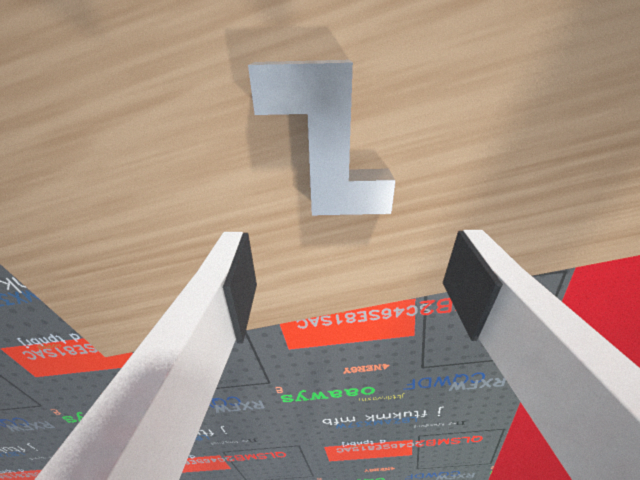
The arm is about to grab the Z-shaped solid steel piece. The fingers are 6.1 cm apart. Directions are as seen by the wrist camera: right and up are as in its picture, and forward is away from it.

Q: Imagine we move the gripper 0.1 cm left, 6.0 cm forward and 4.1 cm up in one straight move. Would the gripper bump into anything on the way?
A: No

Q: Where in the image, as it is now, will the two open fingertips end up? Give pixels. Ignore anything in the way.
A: [278, 171] and [397, 170]

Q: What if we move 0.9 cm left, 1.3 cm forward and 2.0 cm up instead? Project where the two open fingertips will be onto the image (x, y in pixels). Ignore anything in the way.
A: [235, 202] and [406, 200]

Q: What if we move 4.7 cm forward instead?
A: [275, 253] and [406, 251]
